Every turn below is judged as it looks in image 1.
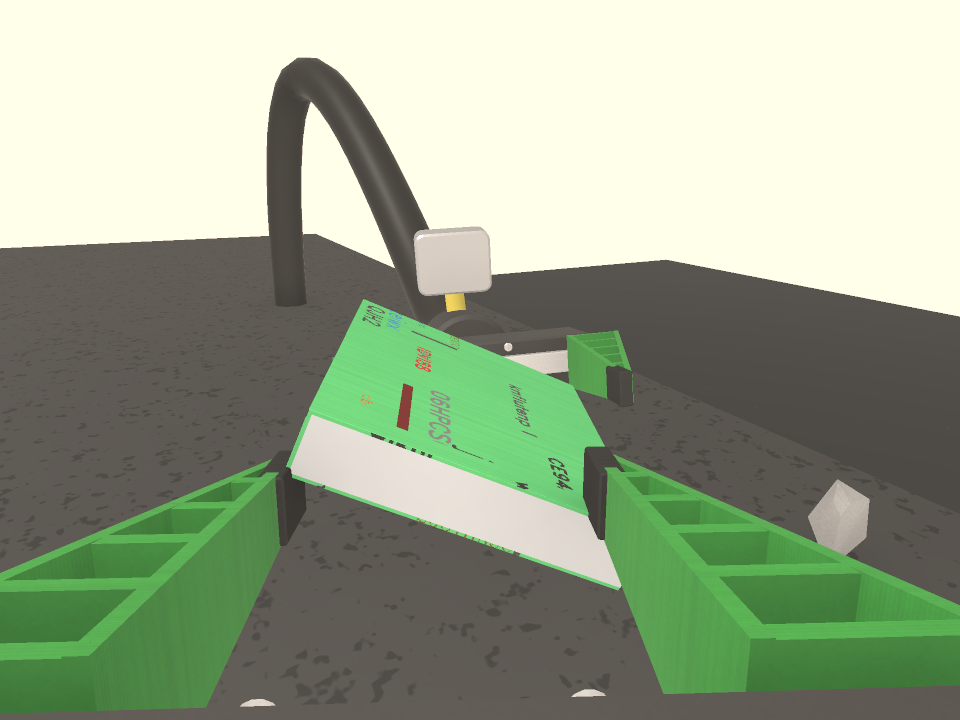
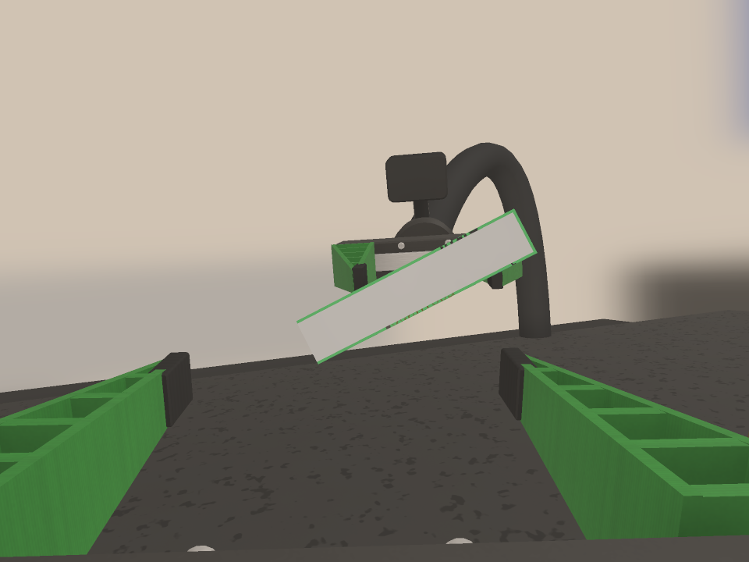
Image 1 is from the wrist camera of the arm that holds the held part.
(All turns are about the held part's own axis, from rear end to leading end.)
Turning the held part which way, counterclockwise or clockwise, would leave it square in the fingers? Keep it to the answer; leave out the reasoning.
Counterclockwise
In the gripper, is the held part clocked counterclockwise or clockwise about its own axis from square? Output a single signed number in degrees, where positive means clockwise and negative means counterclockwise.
24
